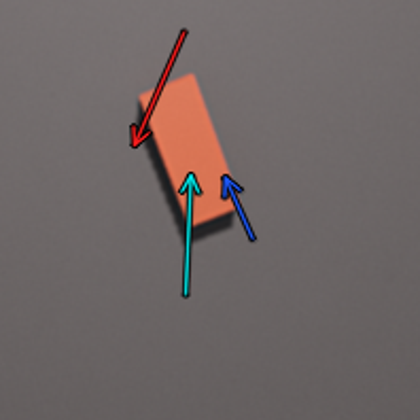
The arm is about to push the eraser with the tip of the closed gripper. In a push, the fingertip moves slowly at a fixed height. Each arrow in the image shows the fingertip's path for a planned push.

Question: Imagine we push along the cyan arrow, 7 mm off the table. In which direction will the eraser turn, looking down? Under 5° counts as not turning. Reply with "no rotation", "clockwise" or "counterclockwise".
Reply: no rotation
